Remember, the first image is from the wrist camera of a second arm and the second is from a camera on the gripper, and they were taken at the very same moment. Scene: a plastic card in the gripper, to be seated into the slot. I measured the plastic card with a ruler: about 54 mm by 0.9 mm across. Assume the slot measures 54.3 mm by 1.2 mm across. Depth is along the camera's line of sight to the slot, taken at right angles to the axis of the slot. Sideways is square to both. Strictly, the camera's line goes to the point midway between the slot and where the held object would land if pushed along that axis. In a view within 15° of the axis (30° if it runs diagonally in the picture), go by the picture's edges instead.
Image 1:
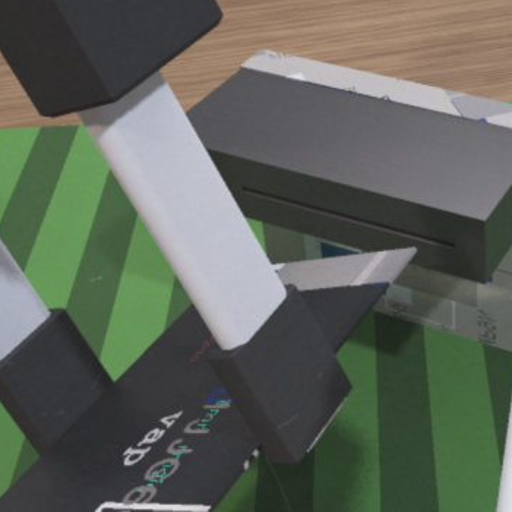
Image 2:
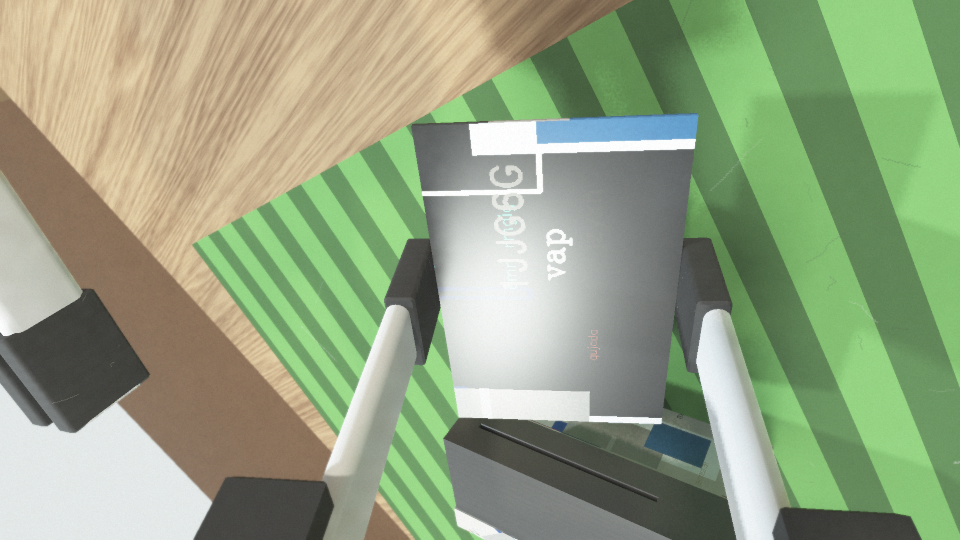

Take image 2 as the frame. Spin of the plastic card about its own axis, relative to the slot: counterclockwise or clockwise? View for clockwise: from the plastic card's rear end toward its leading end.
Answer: counterclockwise

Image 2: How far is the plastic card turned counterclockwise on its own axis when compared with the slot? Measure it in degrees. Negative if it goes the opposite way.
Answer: 24

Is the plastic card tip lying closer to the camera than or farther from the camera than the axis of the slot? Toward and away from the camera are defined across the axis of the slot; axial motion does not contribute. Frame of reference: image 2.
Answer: farther

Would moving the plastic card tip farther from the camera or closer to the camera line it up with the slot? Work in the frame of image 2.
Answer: closer

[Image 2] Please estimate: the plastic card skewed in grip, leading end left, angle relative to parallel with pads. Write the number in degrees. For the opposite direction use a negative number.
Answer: -1

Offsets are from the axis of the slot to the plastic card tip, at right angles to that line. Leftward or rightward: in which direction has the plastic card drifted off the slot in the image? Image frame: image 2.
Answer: Leftward

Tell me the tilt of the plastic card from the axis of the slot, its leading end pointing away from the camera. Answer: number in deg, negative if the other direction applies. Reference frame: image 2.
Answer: 0

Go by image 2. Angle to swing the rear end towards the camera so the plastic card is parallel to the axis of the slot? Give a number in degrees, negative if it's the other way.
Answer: 0
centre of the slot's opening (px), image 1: [344, 216]
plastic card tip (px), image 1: [315, 260]
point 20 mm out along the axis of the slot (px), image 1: [297, 268]
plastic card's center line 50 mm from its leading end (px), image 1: [172, 421]
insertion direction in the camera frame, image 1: [0.40, -0.51, 0.76]
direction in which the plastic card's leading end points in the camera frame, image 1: [0.40, -0.51, 0.76]
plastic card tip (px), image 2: [557, 419]
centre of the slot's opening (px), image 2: [562, 459]
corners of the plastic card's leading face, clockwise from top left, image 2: [464, 415], [655, 421], [655, 424], [463, 417]
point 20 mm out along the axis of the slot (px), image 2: [561, 412]
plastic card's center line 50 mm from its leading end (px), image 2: [553, 271]
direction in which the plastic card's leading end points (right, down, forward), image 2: [0.09, 0.80, 0.59]
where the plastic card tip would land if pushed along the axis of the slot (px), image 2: [558, 455]
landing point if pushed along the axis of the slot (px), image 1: [350, 221]
